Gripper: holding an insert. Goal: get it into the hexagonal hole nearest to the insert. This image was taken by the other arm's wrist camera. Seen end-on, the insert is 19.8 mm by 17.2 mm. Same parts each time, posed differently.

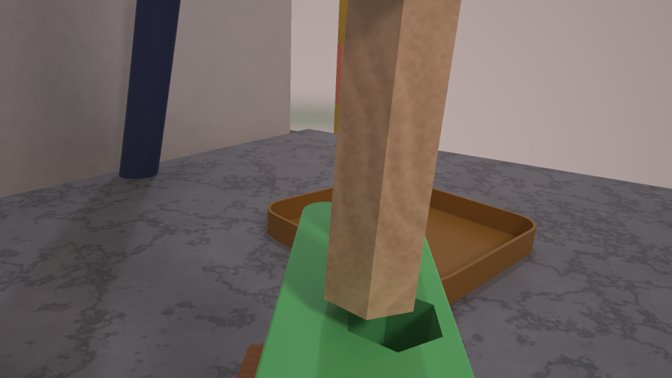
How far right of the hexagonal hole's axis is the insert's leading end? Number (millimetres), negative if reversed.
-5.1
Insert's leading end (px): (369, 291)
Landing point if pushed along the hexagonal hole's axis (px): (368, 310)

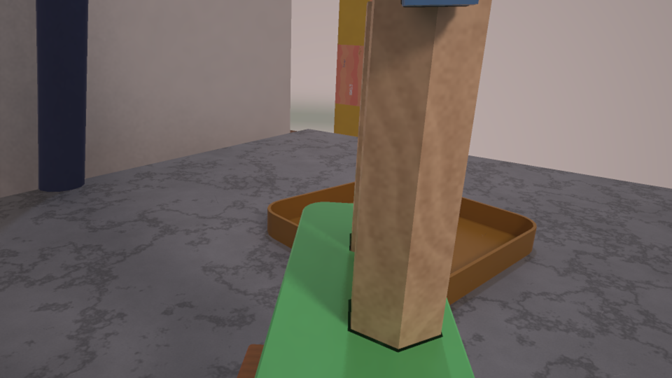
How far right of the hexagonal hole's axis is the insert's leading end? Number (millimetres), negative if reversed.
0.1
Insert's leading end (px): (393, 316)
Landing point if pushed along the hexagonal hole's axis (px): (393, 316)
